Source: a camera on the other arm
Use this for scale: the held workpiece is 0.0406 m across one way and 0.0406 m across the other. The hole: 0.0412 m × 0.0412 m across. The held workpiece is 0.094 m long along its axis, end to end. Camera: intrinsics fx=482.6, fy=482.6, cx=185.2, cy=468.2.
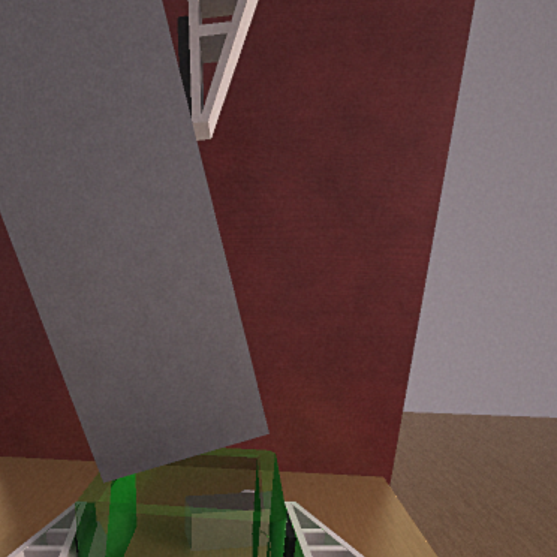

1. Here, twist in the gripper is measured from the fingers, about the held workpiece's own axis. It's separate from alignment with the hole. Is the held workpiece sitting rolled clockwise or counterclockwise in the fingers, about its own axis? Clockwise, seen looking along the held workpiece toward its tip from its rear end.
counterclockwise

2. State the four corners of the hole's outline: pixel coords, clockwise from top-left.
[134, 449], [257, 455], [261, 510], [101, 500]

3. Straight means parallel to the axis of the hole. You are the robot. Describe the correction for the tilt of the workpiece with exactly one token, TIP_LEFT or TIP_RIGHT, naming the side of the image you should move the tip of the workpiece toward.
TIP_LEFT

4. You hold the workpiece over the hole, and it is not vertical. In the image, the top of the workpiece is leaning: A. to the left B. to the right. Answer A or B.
A

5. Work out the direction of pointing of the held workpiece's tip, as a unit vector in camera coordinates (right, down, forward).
[0.29, 0.90, 0.32]

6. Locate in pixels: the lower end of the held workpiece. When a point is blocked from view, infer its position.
[182, 435]

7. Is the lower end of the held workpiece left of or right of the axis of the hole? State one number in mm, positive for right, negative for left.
-1.9

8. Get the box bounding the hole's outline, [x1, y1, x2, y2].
[101, 449, 261, 510]

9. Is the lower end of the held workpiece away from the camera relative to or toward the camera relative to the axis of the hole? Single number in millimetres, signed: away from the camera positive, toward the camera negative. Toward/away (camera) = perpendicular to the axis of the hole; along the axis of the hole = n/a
-5.4

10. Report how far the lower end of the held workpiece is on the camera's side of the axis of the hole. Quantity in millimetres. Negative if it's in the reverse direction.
5.4

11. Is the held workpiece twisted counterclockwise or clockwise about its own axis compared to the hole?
counterclockwise

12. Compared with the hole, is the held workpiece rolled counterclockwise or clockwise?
counterclockwise

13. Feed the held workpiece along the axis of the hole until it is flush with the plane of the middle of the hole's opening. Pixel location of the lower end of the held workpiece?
[182, 482]

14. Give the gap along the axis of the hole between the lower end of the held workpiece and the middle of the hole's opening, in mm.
13.8 mm

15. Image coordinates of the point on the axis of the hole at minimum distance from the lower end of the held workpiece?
[189, 430]

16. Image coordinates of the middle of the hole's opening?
[188, 475]

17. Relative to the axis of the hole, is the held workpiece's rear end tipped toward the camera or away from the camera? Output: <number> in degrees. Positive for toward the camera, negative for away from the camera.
-1
